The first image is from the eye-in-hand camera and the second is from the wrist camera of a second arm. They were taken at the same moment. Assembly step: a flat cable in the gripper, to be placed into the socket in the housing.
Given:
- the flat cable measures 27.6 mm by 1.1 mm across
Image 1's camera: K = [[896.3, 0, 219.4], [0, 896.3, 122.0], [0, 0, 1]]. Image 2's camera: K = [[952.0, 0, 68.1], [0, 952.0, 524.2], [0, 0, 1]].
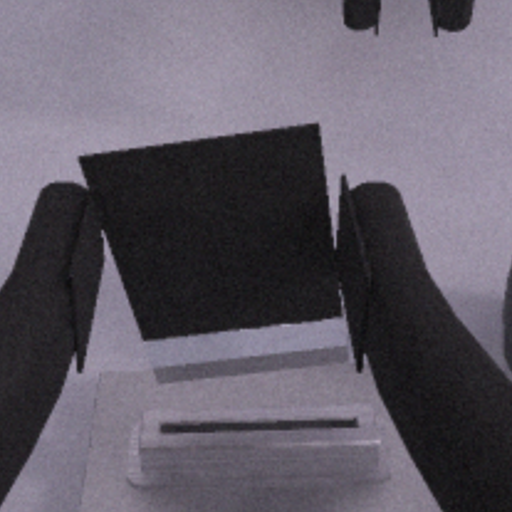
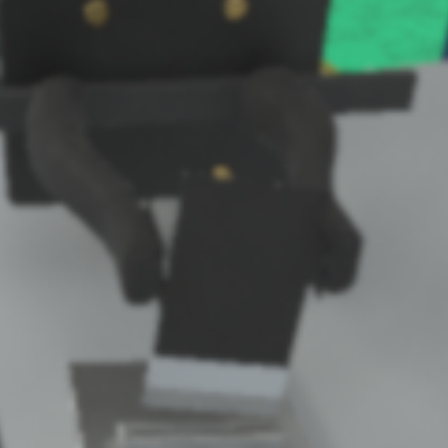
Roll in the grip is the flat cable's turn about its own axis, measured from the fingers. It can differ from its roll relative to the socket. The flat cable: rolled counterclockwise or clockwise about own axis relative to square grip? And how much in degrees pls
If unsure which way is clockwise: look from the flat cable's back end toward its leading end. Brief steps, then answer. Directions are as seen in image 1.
Across its leading end, its midline runs from x=159, y=381 to x=347, y=359
Square in the fingers, that would run from x=159, y=379 to x=347, y=360
So it's rolled about 1° counterclockwise
Final answer: 1° counterclockwise

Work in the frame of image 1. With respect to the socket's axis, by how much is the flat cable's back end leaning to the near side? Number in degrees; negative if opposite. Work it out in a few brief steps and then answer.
Leading end at x=252, y=370
30 mm back along its center line: x=217, y=226
If it were straight, that would be at x=246, y=198
The difference has a component of 23.3 px to the near side
At about 4.7 px/mm, that's 23.3 / 4.7 = 5.0 mm
Its back end leans asin(5.0 / 30) = 10° that way, so its leading end points to the far side
Final answer: +10

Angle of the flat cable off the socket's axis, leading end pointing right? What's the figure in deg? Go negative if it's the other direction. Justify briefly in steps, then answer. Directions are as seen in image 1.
Leading end at x=252, y=370
30 mm back along its center line: x=217, y=226
If it were straight, that would be at x=246, y=198
The difference has a component of 28.8 px left
At about 8.02 px/mm, that's 28.8 / 8.02 = 3.6 mm
Its back end leans asin(3.6 / 30) = 7° that way, so its leading end points right
Final answer: +7

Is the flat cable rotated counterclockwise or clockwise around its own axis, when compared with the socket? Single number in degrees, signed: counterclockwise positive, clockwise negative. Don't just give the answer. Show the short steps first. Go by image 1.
Across its leading end, its midline runs from x=159, y=381 to x=347, y=359
Matched to the socket, that would run from x=159, y=381 to x=347, y=359
So it's rolled about 0°
Final answer: 0

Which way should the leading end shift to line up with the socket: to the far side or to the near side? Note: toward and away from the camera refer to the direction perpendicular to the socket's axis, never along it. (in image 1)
Near side

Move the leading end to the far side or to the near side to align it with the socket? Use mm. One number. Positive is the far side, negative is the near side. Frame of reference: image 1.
-3.9

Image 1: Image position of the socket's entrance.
x=257, y=424

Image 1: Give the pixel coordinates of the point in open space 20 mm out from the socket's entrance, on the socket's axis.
x=254, y=319

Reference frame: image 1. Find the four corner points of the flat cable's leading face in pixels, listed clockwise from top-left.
x=159, y=377, x=347, y=356, x=348, y=362, x=158, y=384

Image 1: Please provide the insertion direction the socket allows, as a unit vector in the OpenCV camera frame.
[0.04, 0.87, 0.50]

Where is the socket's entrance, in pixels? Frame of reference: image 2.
x=201, y=428

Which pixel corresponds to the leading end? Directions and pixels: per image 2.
x=210, y=410

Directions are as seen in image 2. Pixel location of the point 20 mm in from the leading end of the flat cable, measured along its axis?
x=231, y=312

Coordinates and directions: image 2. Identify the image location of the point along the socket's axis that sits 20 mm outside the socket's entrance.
x=211, y=341

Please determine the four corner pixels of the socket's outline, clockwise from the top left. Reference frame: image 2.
x=133, y=428, x=266, y=424, x=268, y=428, x=134, y=432

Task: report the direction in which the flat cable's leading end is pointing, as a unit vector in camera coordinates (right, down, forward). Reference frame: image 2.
[-0.13, 0.87, 0.47]

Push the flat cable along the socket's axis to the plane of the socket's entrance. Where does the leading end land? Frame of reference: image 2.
x=207, y=438

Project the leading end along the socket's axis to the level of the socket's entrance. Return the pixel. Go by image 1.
x=253, y=404

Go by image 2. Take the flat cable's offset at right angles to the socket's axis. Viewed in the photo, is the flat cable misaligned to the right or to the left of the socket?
Right
